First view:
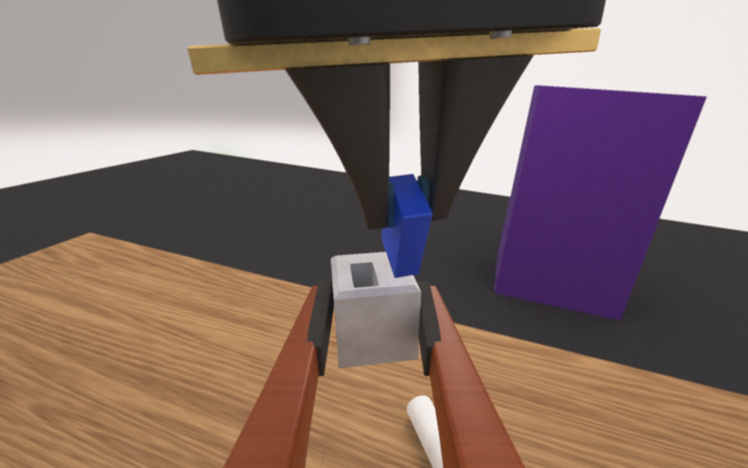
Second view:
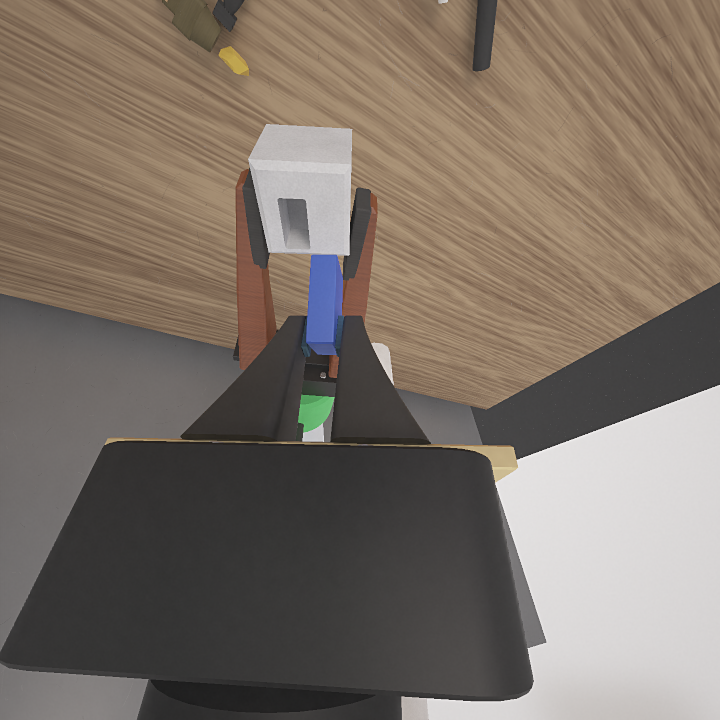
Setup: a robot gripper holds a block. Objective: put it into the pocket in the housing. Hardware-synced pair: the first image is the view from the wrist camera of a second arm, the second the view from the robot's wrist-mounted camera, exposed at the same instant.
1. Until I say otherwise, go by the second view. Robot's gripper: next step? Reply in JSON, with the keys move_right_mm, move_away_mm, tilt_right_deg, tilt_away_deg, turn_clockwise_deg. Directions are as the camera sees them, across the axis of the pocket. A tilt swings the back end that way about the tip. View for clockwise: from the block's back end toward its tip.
{"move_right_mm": -14.9, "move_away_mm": -6.6, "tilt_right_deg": -5, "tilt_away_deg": -26, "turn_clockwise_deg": 6}
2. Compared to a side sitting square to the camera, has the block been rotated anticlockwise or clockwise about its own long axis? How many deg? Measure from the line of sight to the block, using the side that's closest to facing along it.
anticlockwise, 10°
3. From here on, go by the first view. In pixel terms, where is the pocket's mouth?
[363, 274]
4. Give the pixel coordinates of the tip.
[399, 256]
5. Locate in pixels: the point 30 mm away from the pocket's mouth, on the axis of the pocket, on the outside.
[361, 206]
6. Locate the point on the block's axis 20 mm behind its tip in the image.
[404, 221]
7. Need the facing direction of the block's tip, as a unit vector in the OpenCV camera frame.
[-0.04, 0.66, 0.75]
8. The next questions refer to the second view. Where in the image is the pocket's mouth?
[295, 225]
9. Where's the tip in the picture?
[328, 267]
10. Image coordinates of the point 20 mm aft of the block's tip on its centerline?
[325, 316]
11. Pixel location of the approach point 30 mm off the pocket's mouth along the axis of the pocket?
[283, 275]
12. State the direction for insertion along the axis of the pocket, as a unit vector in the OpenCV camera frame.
[-0.01, -0.80, 0.59]
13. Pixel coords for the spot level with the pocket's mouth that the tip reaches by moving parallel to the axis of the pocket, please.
[329, 249]
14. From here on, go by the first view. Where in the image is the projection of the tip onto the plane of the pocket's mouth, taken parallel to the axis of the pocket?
[399, 283]
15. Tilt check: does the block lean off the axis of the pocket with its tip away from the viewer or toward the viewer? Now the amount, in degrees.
away, 26°
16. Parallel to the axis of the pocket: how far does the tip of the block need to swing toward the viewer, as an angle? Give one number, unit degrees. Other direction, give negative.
+26
